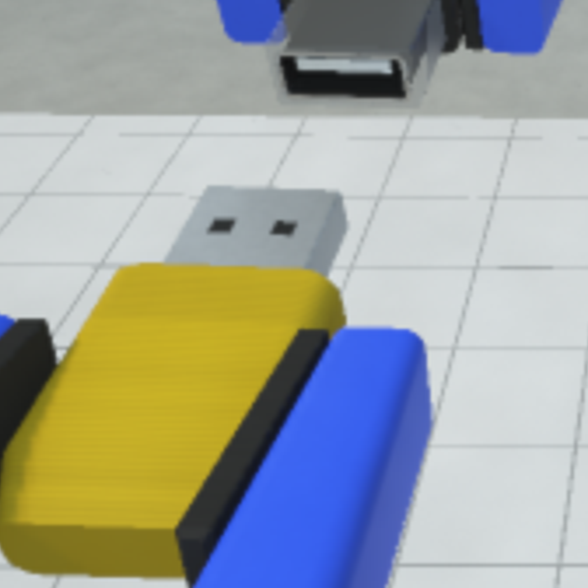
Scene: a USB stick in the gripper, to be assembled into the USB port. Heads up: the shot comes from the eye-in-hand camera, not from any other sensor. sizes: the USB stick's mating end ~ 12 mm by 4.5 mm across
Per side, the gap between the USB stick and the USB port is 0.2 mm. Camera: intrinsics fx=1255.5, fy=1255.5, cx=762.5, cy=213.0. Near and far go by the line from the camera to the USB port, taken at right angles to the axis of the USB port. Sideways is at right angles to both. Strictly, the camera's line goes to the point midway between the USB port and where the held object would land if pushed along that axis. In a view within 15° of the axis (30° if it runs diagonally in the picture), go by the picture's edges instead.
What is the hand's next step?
It's lined up and straight, so slide it straight in.

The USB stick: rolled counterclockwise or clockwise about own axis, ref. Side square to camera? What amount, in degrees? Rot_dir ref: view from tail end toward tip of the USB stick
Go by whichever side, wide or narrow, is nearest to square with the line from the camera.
30.2° counterclockwise
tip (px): (279, 205)
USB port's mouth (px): (343, 77)
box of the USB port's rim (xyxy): [278, 54, 406, 99]
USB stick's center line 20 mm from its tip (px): (198, 367)
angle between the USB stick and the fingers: 11.9°
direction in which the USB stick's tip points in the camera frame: [0.02, -0.63, 0.77]
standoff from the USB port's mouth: 21.1 mm
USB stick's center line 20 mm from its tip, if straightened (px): (198, 367)
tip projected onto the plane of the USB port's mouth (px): (343, 77)
